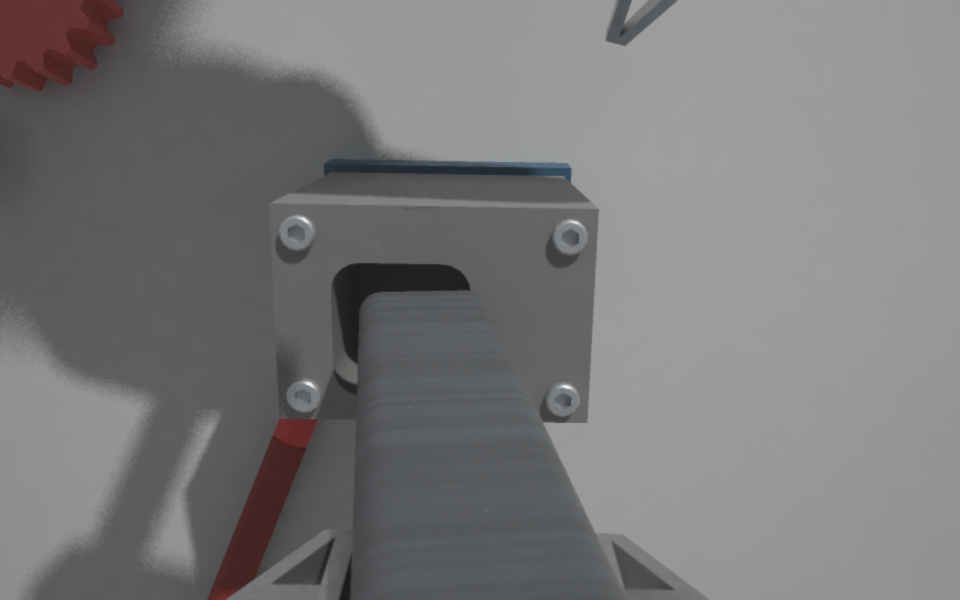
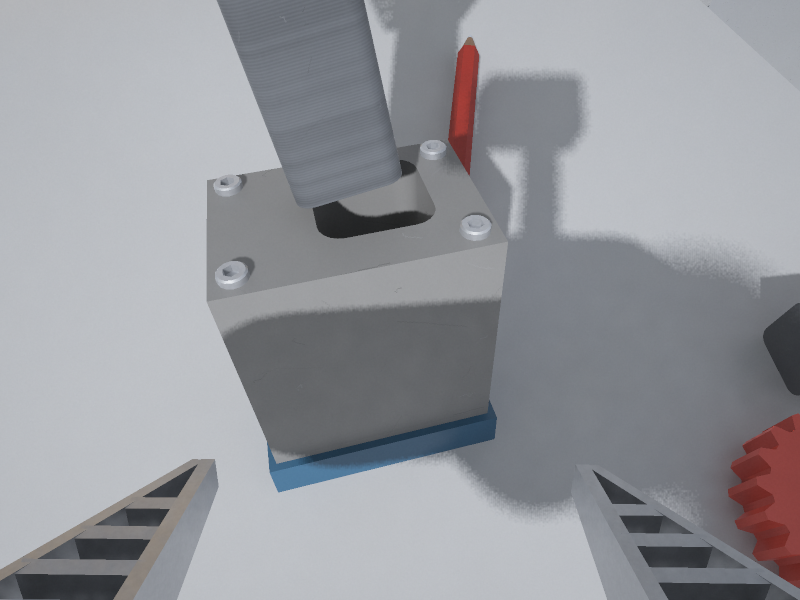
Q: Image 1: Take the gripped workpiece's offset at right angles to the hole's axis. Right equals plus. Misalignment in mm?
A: 5.5 mm

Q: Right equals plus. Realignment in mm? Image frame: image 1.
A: -5.5 mm

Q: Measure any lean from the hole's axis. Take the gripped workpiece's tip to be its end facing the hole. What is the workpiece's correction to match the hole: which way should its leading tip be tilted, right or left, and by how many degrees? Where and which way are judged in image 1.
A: Right, 8 degrees
